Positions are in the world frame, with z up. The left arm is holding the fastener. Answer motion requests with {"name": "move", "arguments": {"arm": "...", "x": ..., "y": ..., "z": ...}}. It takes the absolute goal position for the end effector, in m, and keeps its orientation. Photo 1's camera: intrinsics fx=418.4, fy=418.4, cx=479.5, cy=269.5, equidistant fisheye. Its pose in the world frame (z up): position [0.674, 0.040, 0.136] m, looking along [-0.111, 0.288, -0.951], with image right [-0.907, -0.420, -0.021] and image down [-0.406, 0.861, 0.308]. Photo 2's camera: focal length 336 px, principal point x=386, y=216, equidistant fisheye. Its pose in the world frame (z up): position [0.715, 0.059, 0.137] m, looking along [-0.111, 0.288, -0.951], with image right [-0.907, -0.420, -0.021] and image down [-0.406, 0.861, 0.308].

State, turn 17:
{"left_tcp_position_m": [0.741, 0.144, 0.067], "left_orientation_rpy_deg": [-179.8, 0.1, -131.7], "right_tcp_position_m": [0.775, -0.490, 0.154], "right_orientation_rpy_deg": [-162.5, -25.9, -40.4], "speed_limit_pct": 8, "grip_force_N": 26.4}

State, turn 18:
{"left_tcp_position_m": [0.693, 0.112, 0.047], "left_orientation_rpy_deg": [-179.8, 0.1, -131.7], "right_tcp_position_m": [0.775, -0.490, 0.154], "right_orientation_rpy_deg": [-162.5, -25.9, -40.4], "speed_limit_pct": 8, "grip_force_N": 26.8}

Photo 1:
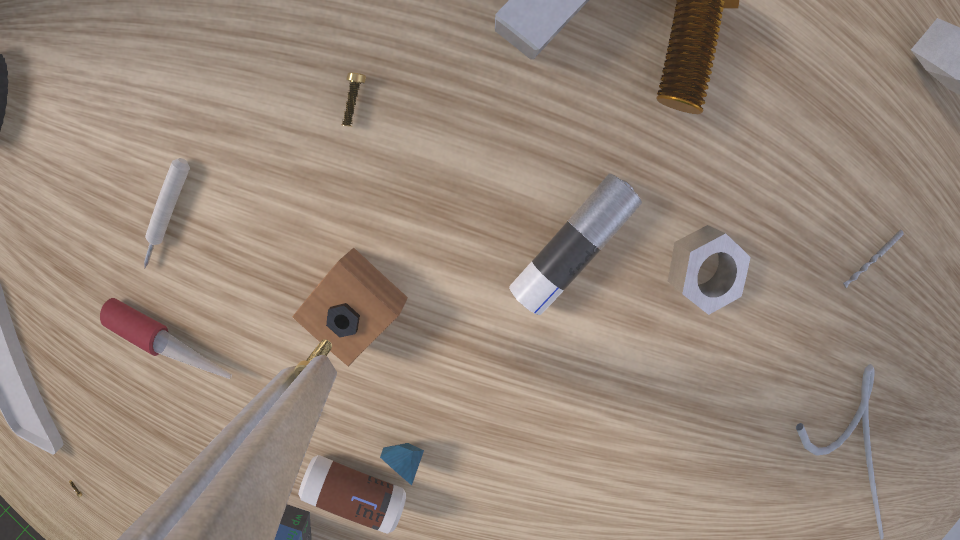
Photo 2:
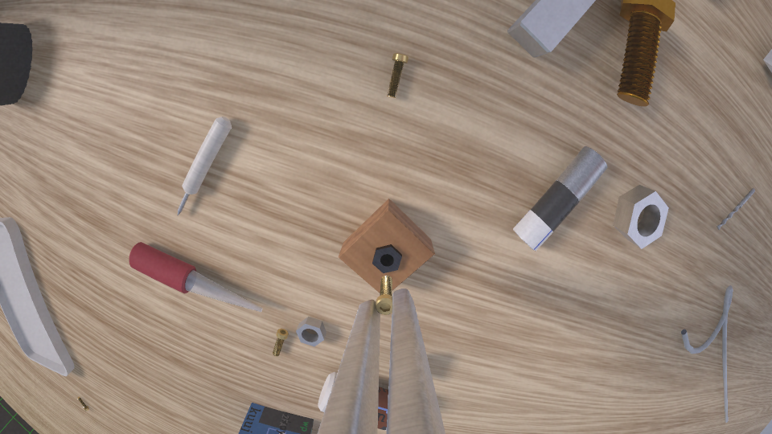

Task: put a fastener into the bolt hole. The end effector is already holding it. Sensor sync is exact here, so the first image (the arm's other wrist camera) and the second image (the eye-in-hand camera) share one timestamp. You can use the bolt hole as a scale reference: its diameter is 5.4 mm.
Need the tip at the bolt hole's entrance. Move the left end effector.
{"name": "move", "arguments": {"arm": "left", "x": 0.693, "y": 0.112, "z": 0.032}}
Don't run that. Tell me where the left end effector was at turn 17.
[0.741, 0.144, 0.067]
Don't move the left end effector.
{"name": "move", "arguments": {"arm": "left", "x": 0.693, "y": 0.112, "z": 0.047}}
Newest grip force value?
26.8 N
